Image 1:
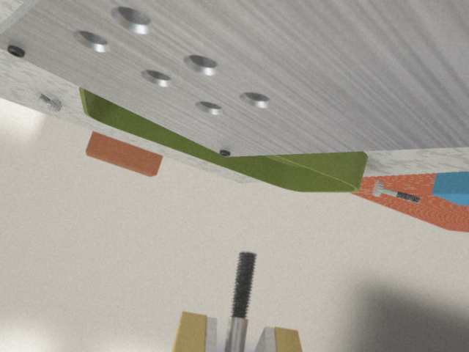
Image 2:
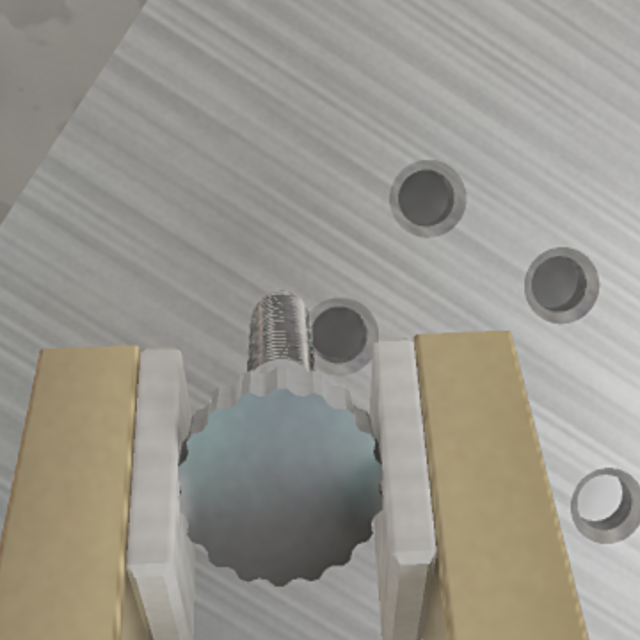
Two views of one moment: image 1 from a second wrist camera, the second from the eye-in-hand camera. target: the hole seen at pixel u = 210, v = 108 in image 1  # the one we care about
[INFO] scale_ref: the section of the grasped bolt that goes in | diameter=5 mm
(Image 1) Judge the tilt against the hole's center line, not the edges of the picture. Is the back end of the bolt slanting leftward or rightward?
It slants rightward.
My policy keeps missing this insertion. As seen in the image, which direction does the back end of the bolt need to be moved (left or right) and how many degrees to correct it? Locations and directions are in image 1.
Left, 4 degrees
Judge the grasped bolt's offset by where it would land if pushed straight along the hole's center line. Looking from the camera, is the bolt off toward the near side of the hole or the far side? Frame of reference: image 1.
Near side
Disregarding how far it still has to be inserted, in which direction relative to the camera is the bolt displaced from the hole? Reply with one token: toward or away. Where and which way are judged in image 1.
toward
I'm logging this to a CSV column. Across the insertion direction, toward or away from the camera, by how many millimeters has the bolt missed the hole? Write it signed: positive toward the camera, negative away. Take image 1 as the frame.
4.8
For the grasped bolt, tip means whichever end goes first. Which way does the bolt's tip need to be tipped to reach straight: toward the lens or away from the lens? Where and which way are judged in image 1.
Toward the lens, by 8°.
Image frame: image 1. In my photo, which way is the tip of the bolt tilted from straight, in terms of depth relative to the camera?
Away from the camera
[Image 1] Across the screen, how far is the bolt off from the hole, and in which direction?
19.6 mm to the right
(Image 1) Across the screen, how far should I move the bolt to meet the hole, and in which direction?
19.6 mm to the left
